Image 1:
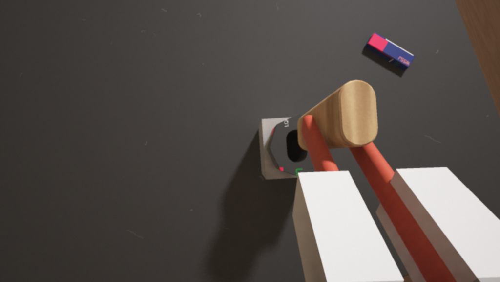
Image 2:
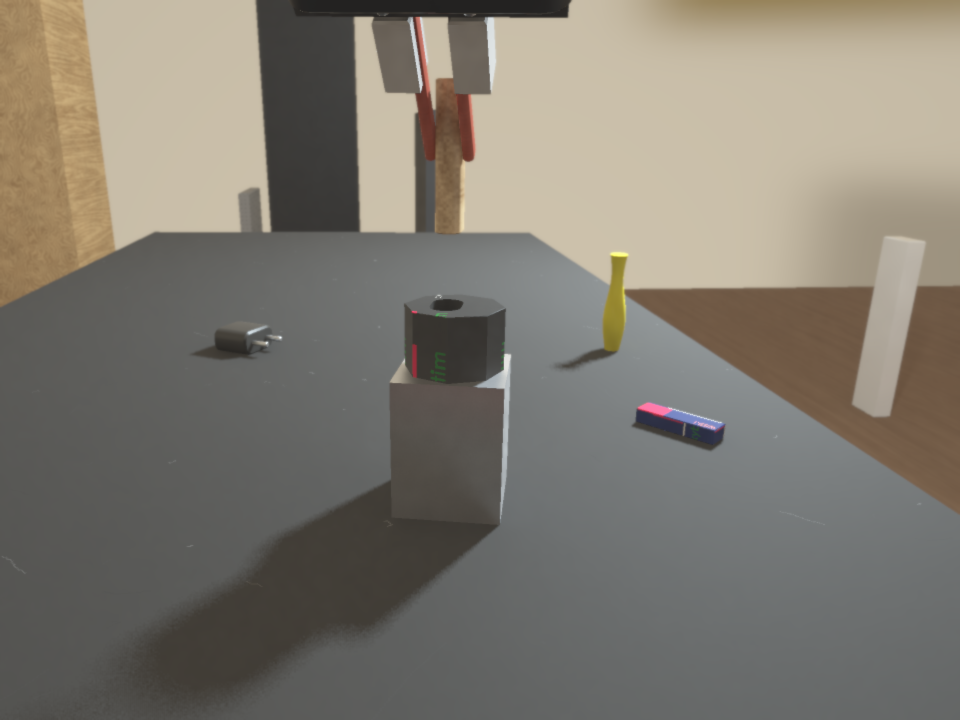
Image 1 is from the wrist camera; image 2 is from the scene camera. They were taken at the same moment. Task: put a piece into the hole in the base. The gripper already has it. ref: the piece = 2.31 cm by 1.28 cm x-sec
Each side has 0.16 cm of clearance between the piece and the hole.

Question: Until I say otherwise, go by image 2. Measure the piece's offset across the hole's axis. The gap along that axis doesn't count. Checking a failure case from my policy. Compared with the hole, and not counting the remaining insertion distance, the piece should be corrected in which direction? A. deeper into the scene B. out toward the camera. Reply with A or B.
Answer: B
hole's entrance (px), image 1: [296, 145]
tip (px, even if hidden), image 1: [307, 132]
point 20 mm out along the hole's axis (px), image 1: [302, 144]
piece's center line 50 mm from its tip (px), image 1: [336, 121]
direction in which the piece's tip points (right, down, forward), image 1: [0.01, 0.06, 1.00]
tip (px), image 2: [449, 231]
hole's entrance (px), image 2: [446, 304]
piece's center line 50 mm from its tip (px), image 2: [450, 126]
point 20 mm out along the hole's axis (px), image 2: [446, 265]
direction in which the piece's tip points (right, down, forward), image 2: [-0.02, 0.95, 0.30]
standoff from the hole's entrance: 36.1 mm
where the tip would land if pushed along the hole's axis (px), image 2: [449, 301]
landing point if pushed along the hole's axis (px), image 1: [296, 137]

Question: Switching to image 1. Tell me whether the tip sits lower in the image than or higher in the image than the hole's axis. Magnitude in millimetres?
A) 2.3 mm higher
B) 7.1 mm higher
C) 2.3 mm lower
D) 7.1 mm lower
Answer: B

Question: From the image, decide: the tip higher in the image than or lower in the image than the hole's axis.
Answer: higher
